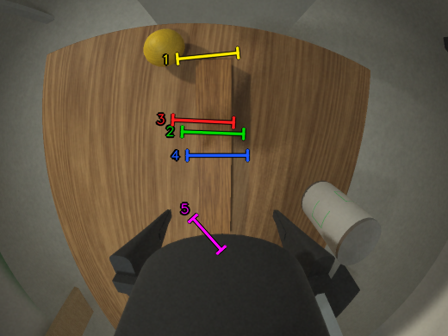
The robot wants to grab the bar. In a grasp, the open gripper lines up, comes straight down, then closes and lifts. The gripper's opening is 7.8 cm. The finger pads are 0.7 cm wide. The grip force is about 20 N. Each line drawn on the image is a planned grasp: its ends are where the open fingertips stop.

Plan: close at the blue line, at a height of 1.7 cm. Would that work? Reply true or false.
true
